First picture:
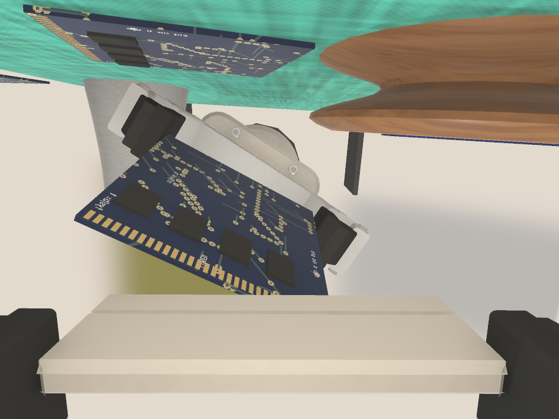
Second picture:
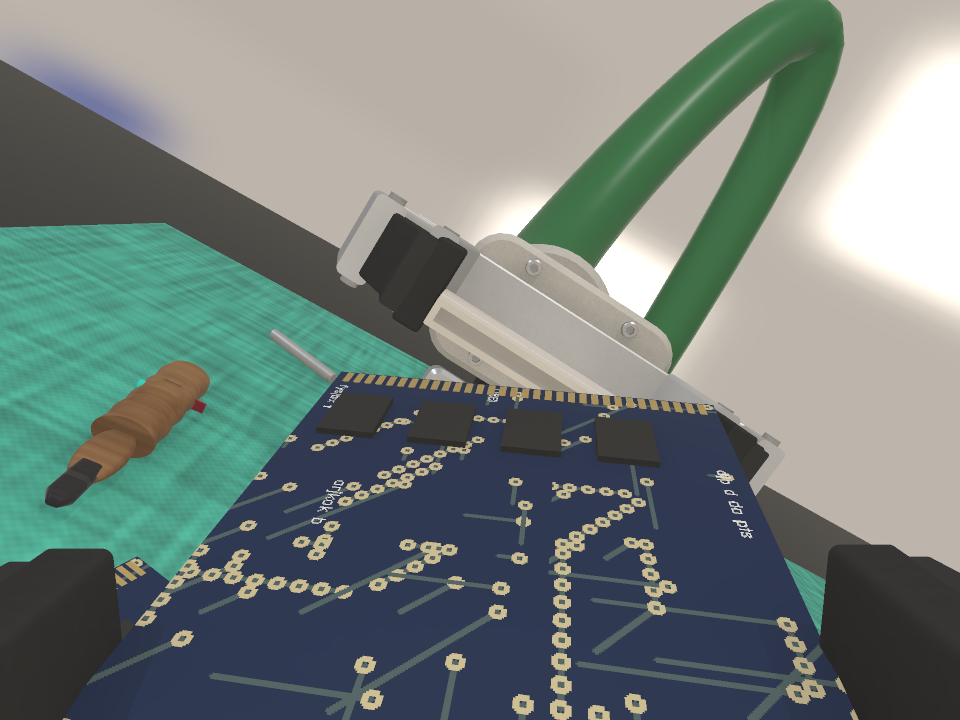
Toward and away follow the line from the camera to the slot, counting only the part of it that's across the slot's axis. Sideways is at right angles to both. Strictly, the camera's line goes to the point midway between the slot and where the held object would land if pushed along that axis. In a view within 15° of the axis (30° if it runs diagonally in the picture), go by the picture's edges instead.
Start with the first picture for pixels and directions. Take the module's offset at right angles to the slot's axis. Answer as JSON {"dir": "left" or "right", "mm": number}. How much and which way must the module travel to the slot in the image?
{"dir": "right", "mm": 14}
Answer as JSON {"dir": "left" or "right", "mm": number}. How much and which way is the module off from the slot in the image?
{"dir": "left", "mm": 14}
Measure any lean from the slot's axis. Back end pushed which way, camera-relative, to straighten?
Away from the camera.
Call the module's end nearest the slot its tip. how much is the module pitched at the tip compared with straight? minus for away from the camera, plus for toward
-15°
